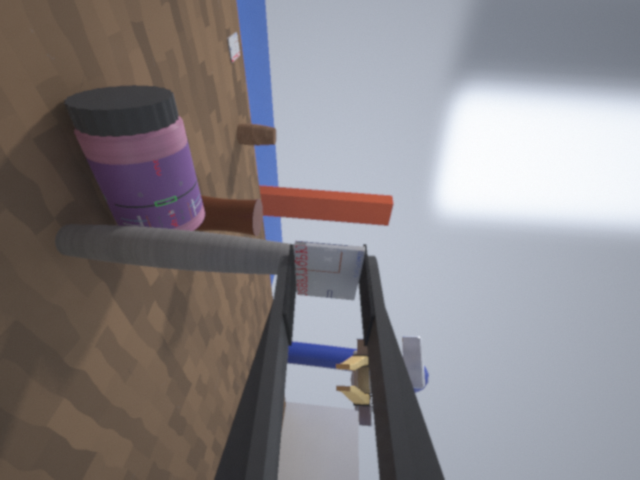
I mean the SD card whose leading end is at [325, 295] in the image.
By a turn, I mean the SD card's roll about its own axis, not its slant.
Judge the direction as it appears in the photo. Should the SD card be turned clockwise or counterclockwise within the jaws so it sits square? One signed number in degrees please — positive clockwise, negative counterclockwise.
-4
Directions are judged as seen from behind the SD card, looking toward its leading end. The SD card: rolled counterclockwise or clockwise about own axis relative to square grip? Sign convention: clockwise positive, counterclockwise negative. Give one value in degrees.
+4
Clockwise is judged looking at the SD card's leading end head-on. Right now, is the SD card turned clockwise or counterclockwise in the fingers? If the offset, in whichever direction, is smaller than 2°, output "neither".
Counterclockwise
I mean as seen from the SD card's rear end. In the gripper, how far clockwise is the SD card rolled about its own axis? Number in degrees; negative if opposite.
+4
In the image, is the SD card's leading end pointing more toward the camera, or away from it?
Away
